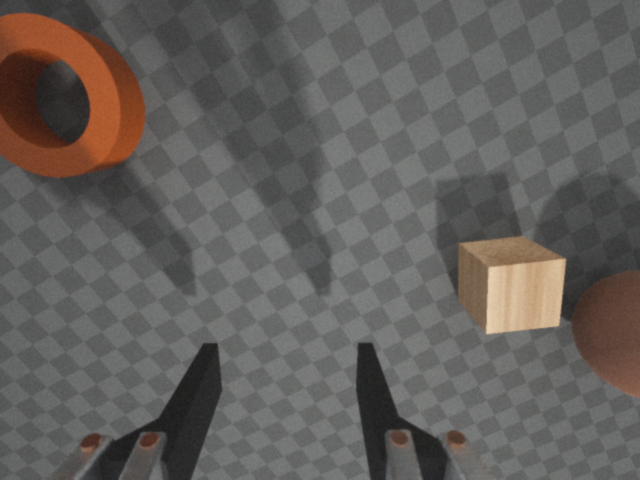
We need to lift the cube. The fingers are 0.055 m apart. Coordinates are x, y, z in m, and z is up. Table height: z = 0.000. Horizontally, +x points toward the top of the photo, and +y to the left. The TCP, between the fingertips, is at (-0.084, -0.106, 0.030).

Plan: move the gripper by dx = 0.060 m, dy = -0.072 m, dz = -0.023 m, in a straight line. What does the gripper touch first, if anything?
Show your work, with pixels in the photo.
Path of the gripper's tip: (288, 367) to (461, 207)
Height above the table: 0.030 m to 0.007 m
After 0.057 m, a finger hits the cube at (489, 267).
Answer: The cube

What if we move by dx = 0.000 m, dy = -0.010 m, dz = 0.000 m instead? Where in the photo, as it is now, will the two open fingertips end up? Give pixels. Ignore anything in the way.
(243, 367) and (380, 366)

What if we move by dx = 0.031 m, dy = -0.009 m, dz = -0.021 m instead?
(247, 275) and (374, 275)

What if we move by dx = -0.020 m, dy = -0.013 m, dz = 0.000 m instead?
(254, 407) and (385, 406)

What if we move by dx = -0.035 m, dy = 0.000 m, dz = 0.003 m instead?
(225, 440) and (354, 439)

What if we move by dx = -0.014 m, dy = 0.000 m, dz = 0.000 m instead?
(223, 395) and (355, 394)
